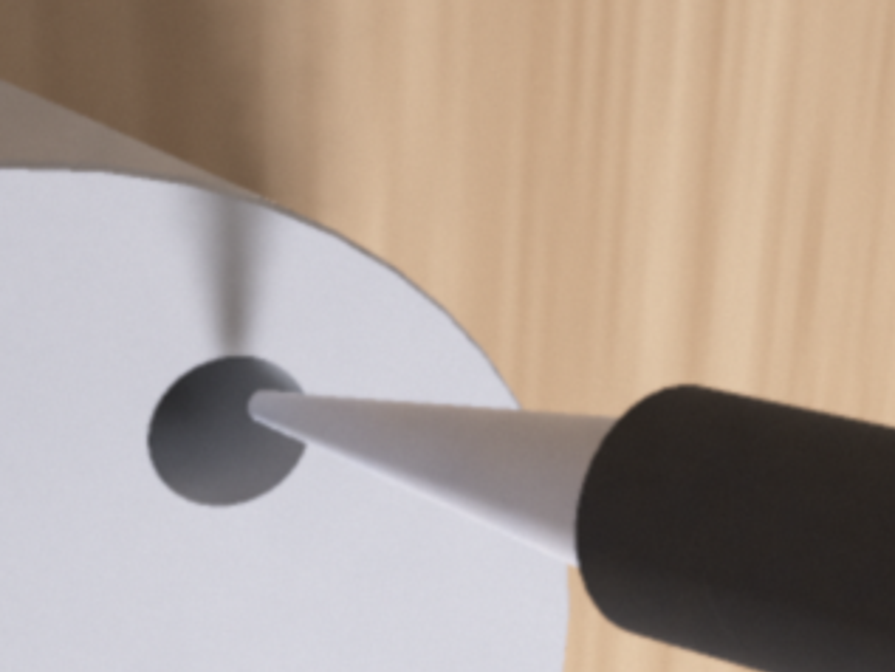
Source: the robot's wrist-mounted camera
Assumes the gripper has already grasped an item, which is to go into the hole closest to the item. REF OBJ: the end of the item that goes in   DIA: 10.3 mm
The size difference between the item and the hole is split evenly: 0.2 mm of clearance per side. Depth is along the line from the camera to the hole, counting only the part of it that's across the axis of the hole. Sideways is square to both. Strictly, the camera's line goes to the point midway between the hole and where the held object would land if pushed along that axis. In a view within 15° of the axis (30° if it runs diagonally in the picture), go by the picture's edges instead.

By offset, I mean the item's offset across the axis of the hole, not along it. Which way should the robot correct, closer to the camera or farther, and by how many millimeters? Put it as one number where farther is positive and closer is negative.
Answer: +1 mm
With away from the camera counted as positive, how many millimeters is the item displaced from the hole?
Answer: -1 mm
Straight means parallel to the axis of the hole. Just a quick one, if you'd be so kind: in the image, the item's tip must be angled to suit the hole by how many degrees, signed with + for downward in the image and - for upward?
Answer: -10°
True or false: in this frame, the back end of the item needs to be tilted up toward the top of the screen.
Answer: False
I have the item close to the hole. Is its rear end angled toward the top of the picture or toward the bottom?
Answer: Top
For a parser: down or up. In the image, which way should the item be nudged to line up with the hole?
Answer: down
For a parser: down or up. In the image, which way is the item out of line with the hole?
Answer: up
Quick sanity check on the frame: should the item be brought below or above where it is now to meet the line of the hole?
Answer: Below
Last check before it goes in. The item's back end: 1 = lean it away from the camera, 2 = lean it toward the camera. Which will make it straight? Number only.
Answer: 2
